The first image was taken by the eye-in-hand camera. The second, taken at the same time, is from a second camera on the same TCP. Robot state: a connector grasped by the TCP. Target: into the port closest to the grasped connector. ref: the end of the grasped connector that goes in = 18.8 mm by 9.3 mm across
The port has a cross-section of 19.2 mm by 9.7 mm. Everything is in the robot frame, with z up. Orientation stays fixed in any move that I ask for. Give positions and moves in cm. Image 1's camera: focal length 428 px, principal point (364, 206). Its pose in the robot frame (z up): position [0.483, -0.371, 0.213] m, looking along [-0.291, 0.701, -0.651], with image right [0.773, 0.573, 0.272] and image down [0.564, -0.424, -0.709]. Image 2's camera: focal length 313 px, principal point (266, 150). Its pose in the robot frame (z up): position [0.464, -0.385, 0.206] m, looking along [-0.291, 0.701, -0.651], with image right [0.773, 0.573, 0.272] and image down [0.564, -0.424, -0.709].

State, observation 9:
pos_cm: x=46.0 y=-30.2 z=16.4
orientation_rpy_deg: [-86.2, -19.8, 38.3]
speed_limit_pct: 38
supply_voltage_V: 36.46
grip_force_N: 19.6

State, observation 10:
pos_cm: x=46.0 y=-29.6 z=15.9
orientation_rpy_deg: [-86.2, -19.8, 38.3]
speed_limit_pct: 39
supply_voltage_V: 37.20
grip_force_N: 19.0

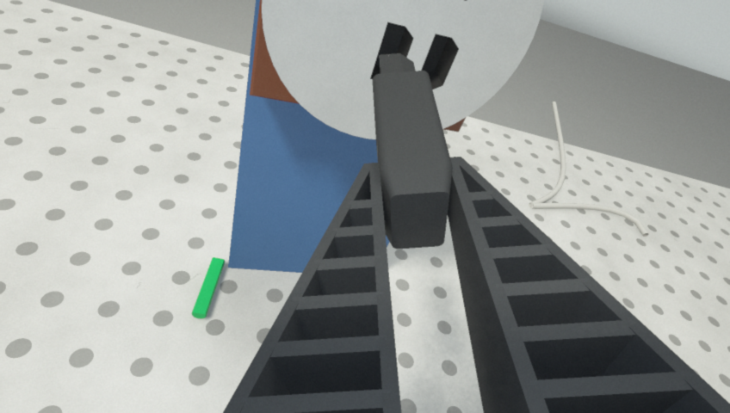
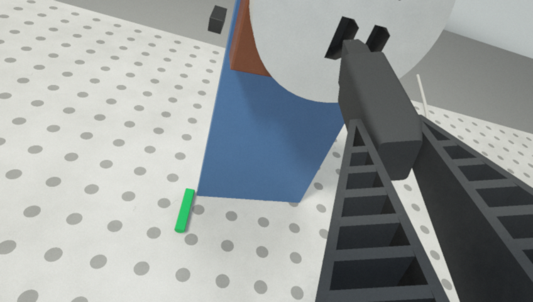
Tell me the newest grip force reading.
19.0 N
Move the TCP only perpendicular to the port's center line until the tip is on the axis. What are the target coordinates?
x=46.2 y=-29.4 z=15.9
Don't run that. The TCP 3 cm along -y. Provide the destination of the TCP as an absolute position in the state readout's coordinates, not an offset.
x=46.0 y=-32.6 z=15.9
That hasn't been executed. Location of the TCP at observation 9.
x=46.0 y=-30.2 z=16.4
